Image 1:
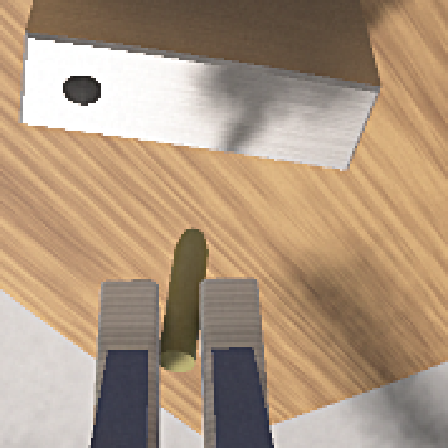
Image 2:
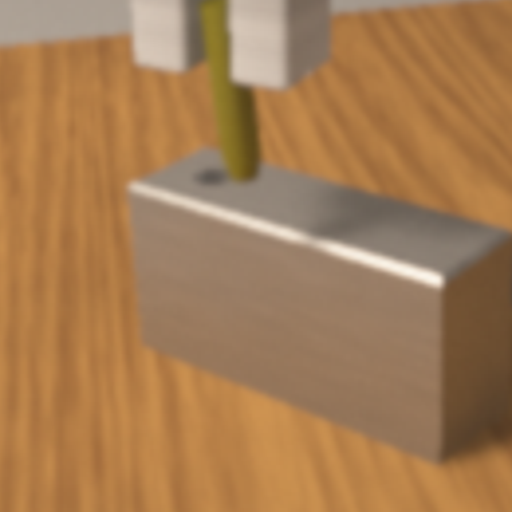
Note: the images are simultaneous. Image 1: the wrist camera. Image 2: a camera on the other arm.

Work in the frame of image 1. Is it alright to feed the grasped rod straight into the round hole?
Not yet. Swing the grasped rod's back end 5° to the right, pivoting on its tip. Shift the grasped rod 22.7 mm to the left and 22.4 mm nearer to the camera. Then slide it straight in.
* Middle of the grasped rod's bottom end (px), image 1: [193, 235]
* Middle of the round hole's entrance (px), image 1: [82, 89]
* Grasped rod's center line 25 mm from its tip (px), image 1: [178, 343]
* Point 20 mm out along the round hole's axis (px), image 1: [70, 164]
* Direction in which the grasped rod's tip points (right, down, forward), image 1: [0.14, -0.73, 0.66]
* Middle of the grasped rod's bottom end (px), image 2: [245, 178]
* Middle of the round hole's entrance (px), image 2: [213, 176]
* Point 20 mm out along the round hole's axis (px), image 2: [207, 72]
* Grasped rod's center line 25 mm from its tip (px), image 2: [223, 24]
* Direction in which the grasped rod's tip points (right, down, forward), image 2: [0.17, 0.92, 0.36]
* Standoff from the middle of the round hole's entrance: 13.4 mm
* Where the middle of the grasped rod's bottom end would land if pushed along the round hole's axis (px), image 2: [249, 254]
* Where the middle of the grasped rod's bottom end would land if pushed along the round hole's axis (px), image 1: [194, 186]

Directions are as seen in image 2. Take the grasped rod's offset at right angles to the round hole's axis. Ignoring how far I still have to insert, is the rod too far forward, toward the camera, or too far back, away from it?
It's too far forward.

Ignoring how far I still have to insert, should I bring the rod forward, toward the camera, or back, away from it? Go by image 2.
I should bring it back.
